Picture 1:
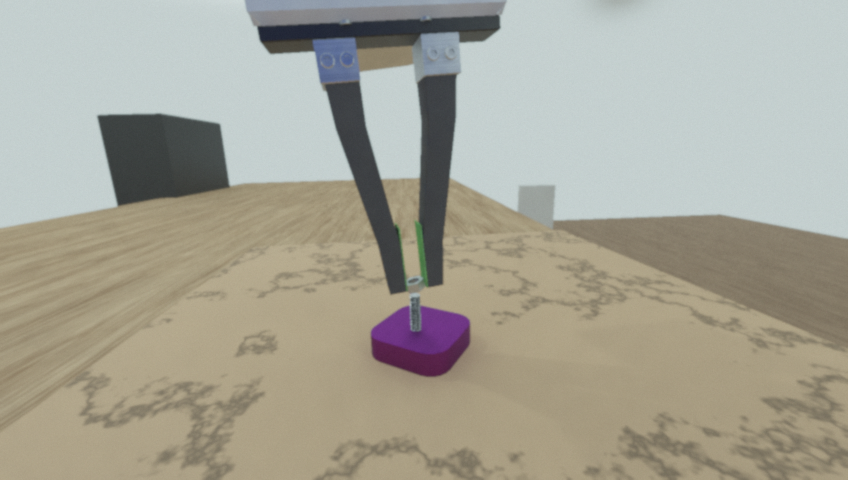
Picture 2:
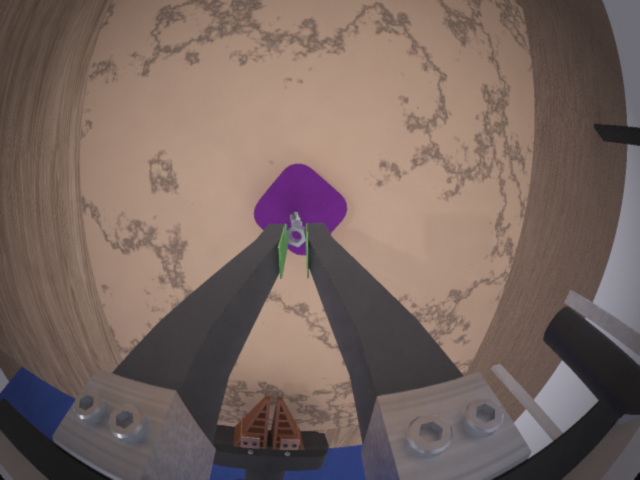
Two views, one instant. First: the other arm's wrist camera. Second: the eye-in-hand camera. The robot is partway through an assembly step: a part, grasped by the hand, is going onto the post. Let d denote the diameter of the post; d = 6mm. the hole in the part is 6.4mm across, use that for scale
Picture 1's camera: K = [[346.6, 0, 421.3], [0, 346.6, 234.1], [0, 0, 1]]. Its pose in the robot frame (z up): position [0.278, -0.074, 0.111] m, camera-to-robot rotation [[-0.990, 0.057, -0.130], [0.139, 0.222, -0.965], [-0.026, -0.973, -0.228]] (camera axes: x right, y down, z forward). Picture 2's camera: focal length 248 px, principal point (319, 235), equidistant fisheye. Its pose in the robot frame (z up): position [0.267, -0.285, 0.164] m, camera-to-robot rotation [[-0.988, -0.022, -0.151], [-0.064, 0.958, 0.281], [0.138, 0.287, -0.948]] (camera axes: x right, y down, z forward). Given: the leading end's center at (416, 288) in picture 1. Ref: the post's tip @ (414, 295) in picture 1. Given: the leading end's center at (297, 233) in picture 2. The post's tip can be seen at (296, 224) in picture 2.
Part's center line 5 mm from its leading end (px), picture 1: (413, 280)
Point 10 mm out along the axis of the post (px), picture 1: (414, 277)
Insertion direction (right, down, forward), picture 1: [0.03, 0.97, 0.23]
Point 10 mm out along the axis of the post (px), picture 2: (297, 229)
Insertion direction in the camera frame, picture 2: [-0.14, -0.29, 0.95]
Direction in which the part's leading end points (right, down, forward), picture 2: [0.12, -0.31, 0.94]
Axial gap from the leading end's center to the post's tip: 5 mm
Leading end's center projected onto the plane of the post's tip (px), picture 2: (297, 231)
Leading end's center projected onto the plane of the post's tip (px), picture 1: (416, 297)

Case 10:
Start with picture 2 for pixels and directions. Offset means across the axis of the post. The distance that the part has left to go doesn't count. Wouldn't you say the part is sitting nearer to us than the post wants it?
No

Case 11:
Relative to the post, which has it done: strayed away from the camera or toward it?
away

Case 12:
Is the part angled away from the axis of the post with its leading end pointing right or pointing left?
Right

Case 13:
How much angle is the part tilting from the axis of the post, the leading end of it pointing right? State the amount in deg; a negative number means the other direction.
+15

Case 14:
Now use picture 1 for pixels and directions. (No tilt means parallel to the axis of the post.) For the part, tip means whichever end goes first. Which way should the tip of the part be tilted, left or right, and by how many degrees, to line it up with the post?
Left, 14 degrees
